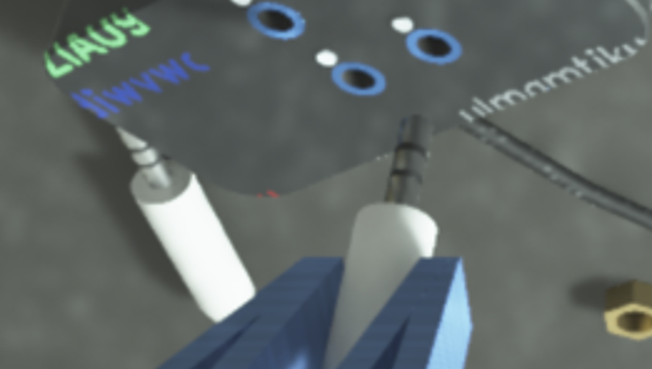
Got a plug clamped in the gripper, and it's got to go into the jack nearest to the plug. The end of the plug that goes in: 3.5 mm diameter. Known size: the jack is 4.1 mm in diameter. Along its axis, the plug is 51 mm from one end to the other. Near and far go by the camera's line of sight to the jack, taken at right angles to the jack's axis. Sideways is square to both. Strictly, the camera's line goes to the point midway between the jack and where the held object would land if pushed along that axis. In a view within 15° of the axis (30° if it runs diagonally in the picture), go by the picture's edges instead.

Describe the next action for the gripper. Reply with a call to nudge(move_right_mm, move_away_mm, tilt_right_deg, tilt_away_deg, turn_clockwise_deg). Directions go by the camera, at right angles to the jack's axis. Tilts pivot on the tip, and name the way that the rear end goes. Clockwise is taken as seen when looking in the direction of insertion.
nudge(0.0, -0.1, 0, 0, 0)
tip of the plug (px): (418, 121)
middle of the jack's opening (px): (433, 46)
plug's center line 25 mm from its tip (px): (378, 311)
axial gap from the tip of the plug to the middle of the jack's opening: 10.9 mm
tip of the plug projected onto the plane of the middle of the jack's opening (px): (433, 46)
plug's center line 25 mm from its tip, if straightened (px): (378, 310)
